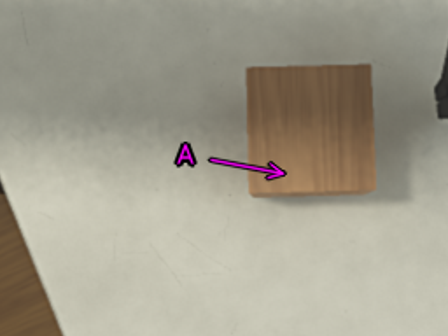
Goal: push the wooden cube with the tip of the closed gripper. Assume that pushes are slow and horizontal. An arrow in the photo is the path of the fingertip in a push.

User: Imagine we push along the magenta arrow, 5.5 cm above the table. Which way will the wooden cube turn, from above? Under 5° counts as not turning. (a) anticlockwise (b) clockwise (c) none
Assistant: a
